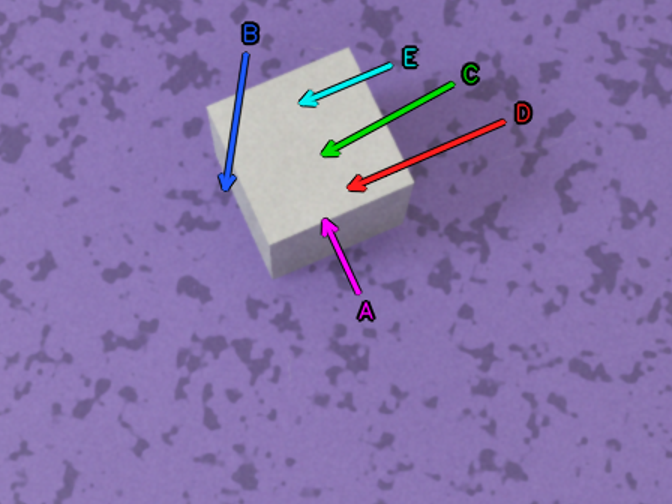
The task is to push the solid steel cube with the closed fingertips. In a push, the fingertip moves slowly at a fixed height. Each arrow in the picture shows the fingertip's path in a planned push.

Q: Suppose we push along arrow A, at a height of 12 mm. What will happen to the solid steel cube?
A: It slides along with almost no turn.
